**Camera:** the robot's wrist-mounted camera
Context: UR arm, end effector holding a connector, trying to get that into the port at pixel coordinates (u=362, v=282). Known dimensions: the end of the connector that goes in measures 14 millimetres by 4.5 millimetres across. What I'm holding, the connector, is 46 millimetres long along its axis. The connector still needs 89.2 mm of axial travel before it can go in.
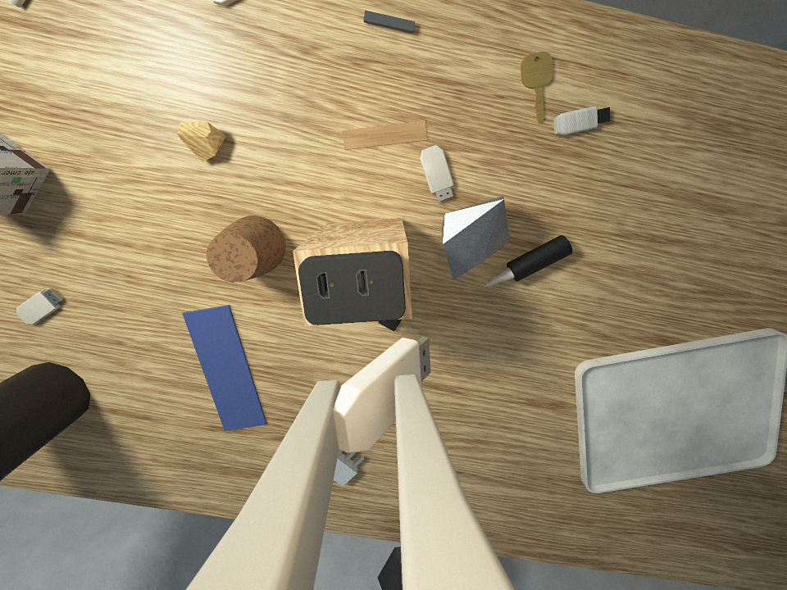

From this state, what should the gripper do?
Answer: Swing the connector's rear end 33.5° right and 6.6° towards the camera, pivoting on its tip. Move the connector 2.87 cm left. Then slide it straight in.
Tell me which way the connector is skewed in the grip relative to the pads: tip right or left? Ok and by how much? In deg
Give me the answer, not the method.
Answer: 34.6° right
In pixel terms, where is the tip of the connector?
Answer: (424, 353)
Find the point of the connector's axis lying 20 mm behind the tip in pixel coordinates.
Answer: (394, 382)
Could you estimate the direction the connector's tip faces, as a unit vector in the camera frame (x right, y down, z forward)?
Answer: [0.54, -0.32, 0.78]
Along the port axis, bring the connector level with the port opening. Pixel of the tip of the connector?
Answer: (411, 283)
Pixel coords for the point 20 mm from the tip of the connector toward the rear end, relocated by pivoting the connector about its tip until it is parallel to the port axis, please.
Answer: (430, 383)
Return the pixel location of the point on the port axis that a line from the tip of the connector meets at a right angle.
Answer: (344, 352)
